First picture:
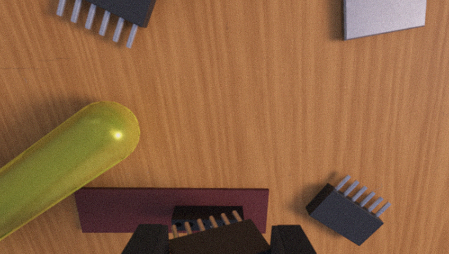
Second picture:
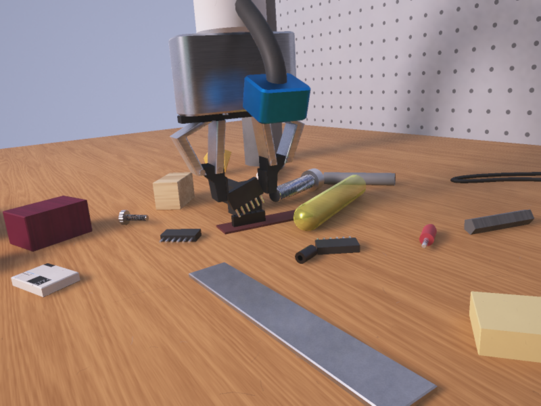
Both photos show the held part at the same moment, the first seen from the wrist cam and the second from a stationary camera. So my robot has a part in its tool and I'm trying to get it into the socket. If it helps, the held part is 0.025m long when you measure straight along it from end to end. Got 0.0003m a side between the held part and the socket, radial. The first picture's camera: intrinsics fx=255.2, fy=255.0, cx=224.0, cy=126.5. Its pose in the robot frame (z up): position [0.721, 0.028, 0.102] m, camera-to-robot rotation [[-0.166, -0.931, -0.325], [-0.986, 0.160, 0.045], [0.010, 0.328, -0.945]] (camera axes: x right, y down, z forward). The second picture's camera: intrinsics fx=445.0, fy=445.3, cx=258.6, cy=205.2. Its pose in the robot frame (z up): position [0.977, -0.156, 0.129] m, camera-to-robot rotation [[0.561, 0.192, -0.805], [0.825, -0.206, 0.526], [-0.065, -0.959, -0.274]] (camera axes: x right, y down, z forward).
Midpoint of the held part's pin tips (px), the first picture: x=205, y=219
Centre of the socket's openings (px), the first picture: x=207, y=225
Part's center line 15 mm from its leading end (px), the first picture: x=217, y=246
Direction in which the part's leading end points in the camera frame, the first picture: [-0.36, -0.32, 0.88]
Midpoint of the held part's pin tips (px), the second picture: x=251, y=209
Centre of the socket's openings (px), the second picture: x=248, y=213
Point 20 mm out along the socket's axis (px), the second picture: x=246, y=191
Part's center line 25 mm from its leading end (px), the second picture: x=240, y=185
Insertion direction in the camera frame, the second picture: [0.07, 0.96, 0.27]
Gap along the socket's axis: 4.9 mm
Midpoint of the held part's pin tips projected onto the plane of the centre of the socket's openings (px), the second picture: x=252, y=214
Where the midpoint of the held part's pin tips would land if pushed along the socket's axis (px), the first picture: x=205, y=211
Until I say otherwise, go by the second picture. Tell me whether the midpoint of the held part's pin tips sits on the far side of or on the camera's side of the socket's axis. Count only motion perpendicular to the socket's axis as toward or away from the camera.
Camera's side
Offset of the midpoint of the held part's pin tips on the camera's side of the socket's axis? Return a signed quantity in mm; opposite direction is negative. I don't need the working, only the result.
6.2
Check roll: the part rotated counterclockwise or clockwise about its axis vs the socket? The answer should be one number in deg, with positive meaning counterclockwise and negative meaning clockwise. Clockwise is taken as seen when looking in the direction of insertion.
0
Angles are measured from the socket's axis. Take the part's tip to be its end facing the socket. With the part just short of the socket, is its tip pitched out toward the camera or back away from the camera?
Back away from the camera
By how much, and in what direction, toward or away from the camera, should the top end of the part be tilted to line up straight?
7° away from the camera
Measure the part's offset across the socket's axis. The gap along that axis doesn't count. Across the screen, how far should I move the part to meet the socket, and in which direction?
3.3 mm to the left
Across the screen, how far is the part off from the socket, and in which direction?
3.3 mm to the right
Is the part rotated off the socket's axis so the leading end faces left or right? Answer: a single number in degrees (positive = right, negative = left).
19
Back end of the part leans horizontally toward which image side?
Left
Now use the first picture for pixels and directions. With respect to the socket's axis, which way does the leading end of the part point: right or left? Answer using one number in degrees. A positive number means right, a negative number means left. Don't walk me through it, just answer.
-20
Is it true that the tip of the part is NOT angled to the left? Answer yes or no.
no
